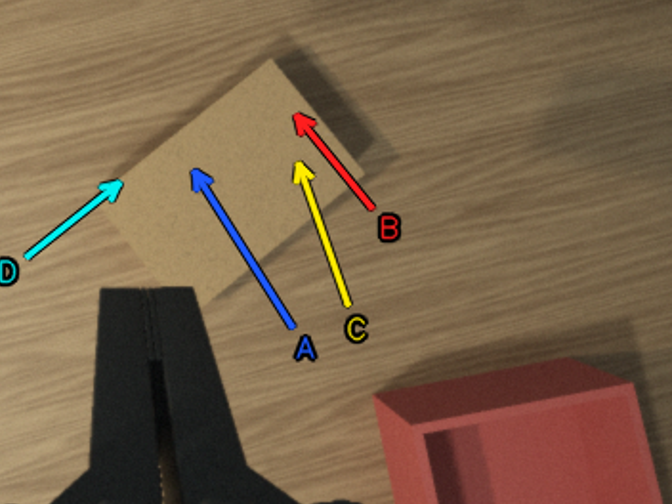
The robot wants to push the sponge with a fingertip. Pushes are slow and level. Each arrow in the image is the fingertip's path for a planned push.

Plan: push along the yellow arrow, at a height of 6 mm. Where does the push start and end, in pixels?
From (347, 304) to (298, 164)

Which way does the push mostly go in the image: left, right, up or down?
up

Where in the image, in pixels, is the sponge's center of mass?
(224, 185)

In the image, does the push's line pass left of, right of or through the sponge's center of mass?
Right of it

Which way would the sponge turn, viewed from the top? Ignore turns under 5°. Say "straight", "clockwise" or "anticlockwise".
anticlockwise
